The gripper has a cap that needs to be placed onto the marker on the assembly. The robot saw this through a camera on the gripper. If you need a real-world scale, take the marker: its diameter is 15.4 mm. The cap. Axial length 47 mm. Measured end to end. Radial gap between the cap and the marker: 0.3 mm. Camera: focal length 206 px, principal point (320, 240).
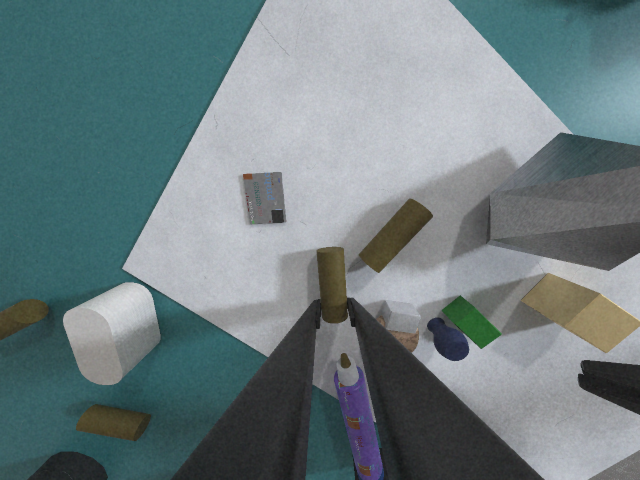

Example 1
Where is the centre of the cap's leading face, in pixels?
(334, 316)
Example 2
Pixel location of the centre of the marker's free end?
(343, 355)
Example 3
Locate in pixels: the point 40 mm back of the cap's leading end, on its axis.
(330, 259)
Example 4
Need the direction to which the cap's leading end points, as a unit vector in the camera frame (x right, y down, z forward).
[0.08, 0.98, 0.16]
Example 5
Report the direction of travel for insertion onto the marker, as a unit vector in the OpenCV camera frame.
[0.21, 0.94, 0.25]
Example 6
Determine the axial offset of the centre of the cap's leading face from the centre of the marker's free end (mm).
33 mm
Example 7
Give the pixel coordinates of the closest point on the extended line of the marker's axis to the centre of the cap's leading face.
(334, 316)
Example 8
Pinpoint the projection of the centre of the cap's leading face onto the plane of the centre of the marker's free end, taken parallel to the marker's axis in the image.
(343, 355)
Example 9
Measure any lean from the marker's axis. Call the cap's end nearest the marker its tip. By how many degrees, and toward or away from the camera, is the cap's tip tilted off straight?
5.5 degrees, toward the camera.
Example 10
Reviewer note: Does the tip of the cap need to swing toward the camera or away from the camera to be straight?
The tip needs to swing 5.5° away from the camera.
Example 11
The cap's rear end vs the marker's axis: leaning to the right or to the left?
Right
